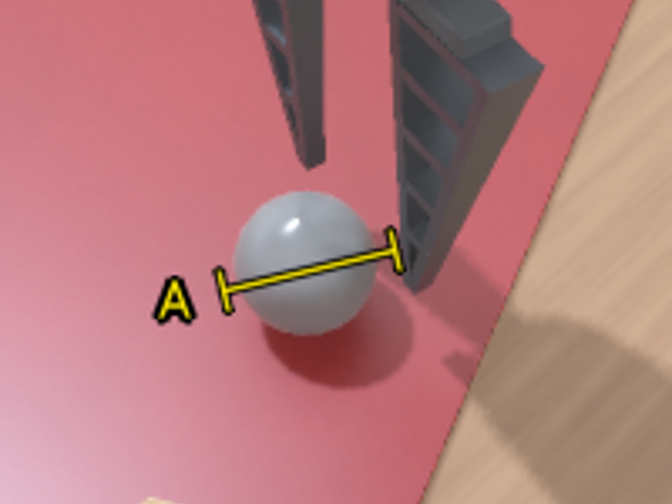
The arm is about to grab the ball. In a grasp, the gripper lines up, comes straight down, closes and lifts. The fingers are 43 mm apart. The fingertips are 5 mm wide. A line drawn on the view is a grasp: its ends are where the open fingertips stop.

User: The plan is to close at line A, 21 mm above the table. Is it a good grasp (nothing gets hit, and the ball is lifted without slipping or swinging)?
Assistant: Yes
